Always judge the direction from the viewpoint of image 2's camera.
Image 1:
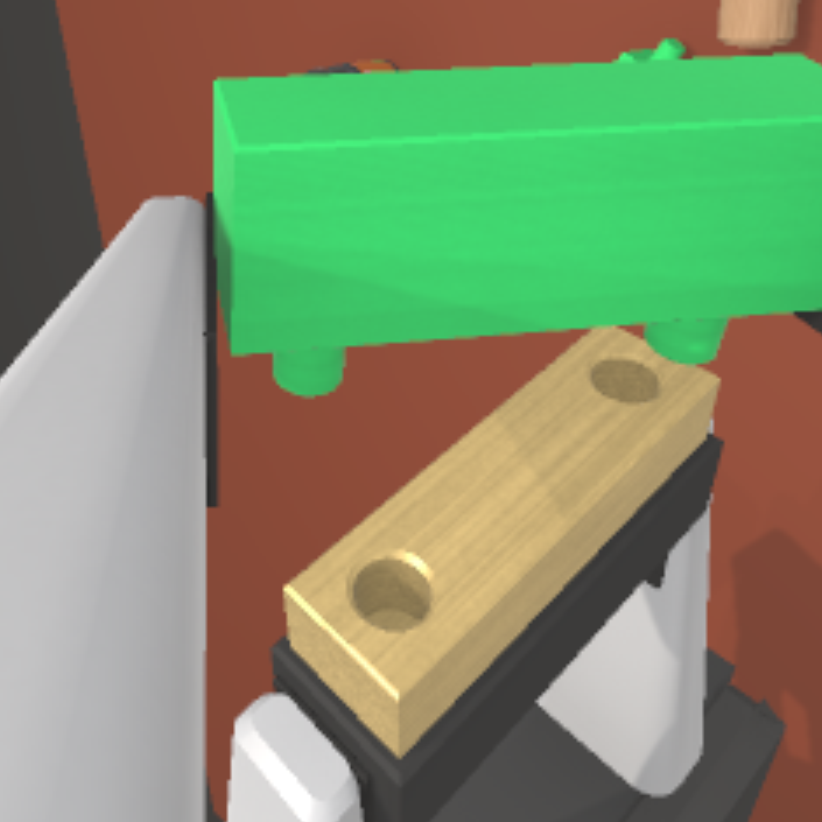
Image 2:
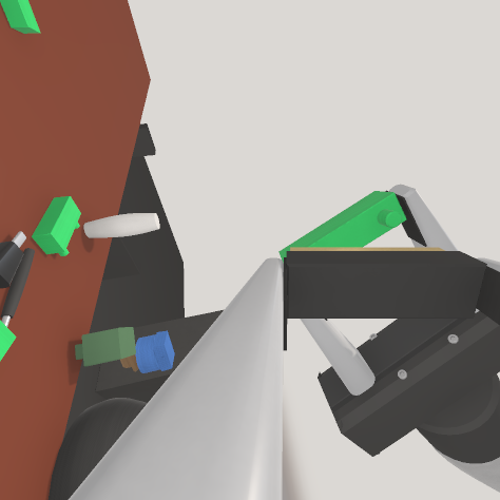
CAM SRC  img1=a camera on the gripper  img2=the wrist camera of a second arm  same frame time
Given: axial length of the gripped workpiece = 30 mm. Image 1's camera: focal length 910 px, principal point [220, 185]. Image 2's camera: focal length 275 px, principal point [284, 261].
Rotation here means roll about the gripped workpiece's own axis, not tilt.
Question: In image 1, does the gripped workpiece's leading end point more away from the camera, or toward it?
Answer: Away
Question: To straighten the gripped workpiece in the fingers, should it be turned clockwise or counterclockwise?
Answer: Counterclockwise
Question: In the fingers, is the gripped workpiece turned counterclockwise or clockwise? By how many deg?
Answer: Clockwise, 6.4°
